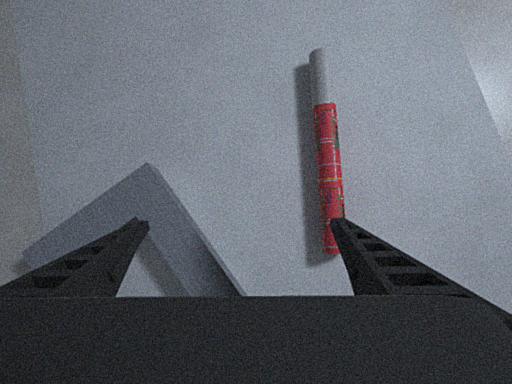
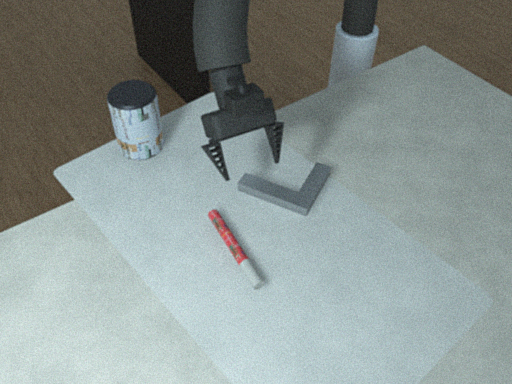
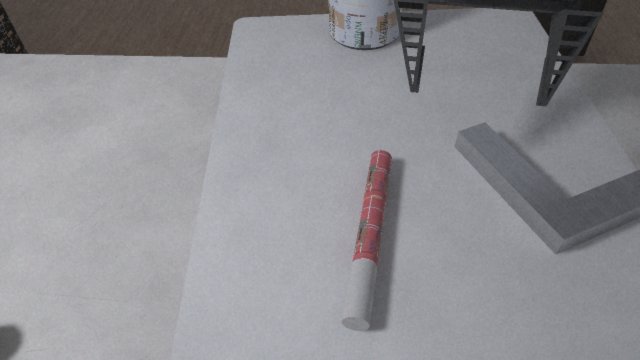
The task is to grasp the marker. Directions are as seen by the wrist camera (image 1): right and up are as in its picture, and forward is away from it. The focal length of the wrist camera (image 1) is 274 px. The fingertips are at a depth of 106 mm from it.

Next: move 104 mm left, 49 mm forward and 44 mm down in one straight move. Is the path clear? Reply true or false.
true
